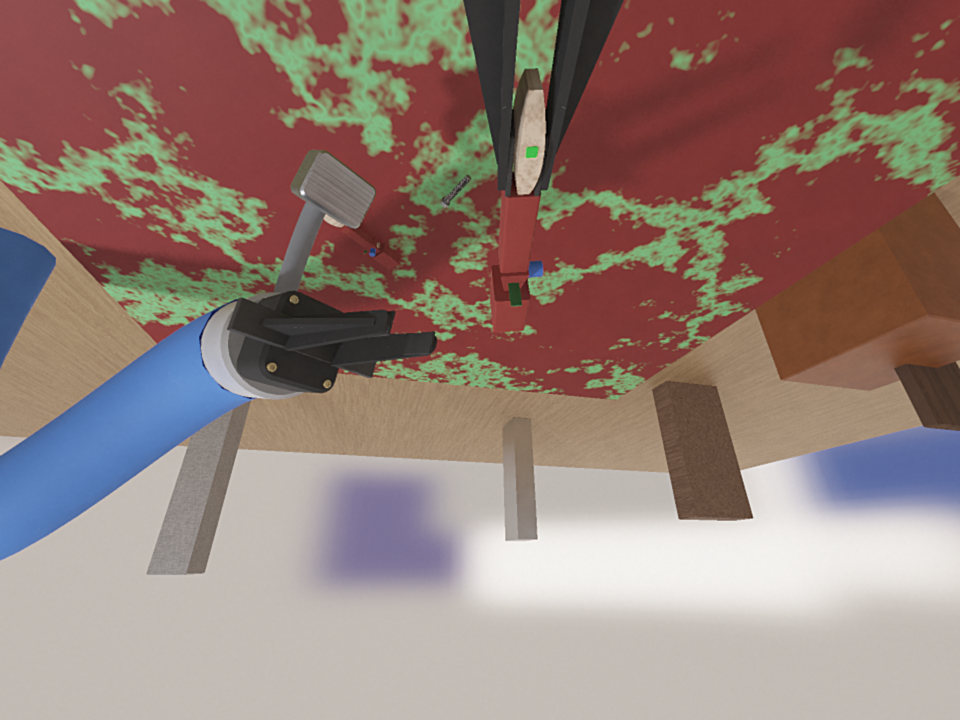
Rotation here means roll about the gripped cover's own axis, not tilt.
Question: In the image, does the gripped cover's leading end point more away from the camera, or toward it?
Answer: Away
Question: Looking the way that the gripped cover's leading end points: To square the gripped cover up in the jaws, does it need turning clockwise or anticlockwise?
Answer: Clockwise
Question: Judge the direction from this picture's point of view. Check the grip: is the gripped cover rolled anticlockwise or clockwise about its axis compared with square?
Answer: Anticlockwise
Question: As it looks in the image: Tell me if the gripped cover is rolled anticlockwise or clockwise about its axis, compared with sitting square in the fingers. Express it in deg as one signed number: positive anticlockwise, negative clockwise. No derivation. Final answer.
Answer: 4
